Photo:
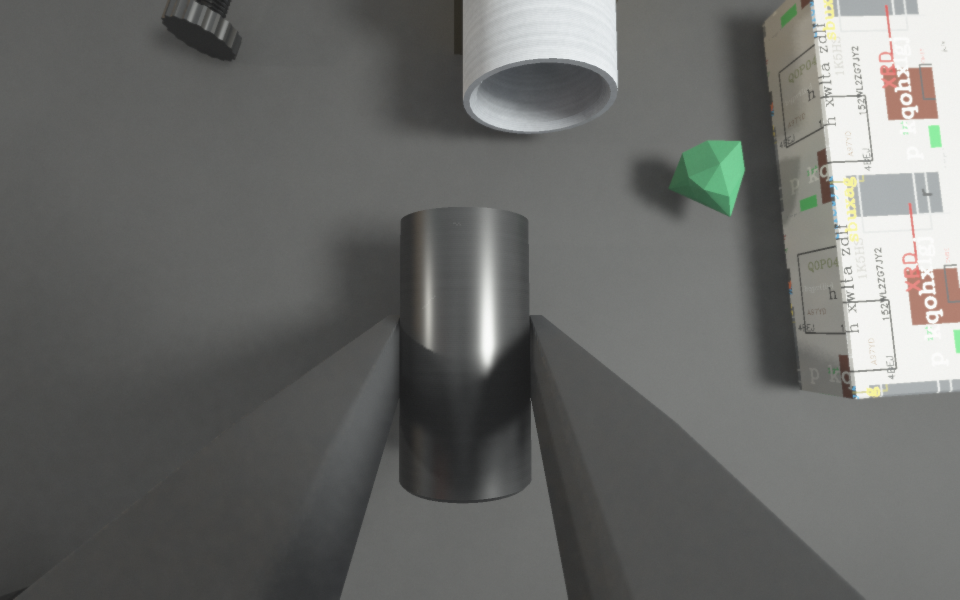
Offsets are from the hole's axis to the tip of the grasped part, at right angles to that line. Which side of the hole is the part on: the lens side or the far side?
the lens side
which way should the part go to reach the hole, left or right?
right
